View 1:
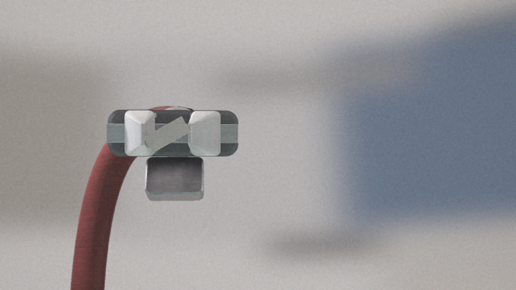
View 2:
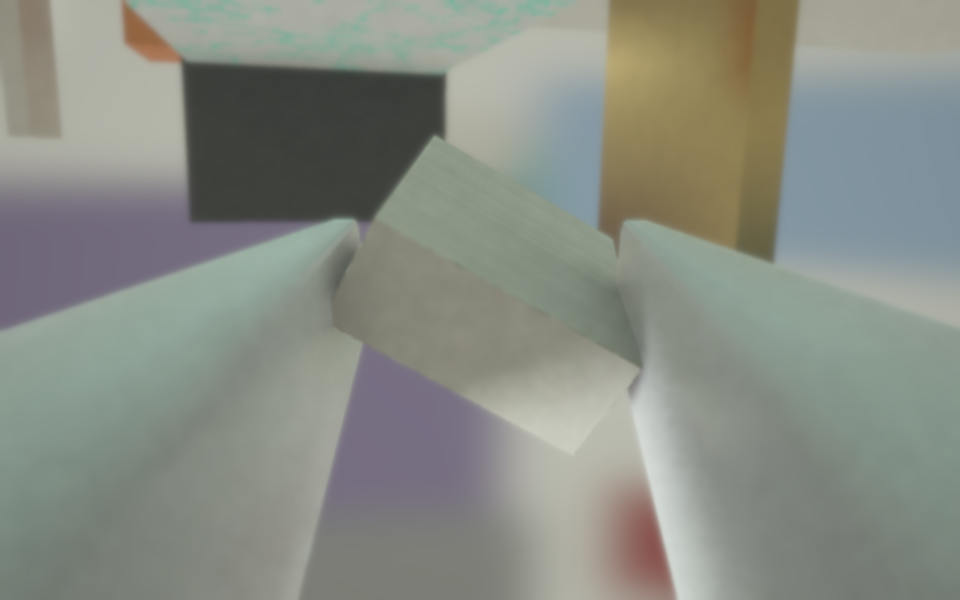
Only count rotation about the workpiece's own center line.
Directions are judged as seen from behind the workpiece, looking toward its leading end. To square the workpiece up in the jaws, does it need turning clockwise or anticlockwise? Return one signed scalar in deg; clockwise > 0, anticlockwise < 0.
-30
